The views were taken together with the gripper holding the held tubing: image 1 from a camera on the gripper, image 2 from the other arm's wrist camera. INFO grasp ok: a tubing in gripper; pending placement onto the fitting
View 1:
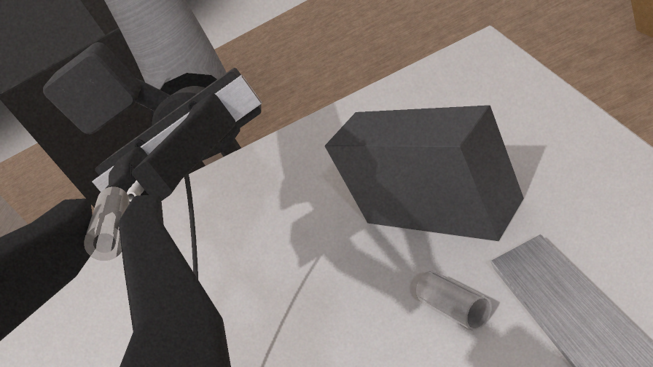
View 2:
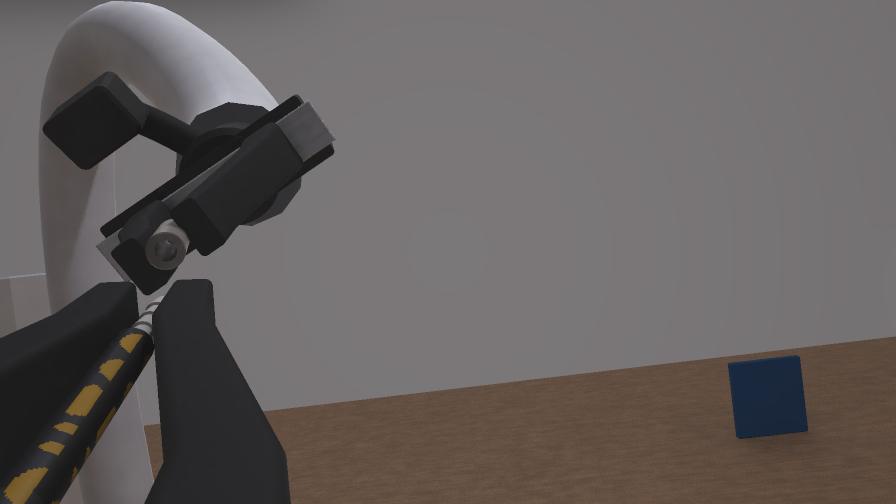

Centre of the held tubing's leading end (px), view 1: (113, 201)
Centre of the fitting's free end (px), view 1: (131, 196)
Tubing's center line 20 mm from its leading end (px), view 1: (108, 222)
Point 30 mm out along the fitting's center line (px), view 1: (107, 225)
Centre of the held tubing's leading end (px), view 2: (165, 251)
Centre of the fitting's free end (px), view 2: (163, 304)
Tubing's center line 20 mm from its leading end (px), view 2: (170, 241)
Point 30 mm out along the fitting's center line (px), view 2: (191, 265)
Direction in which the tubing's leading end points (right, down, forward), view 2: [0.28, 0.12, -0.95]
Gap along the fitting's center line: 26.4 mm
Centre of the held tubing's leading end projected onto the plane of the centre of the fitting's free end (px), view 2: (136, 283)
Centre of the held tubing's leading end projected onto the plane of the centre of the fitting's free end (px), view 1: (133, 178)
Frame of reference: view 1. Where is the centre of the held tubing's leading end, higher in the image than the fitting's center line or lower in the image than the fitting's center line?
Higher
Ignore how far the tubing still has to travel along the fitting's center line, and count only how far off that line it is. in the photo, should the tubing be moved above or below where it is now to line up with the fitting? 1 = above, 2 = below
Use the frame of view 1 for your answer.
2
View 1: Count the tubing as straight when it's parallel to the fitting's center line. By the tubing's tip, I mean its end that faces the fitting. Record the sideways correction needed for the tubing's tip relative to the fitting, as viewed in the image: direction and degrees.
Right, 10°
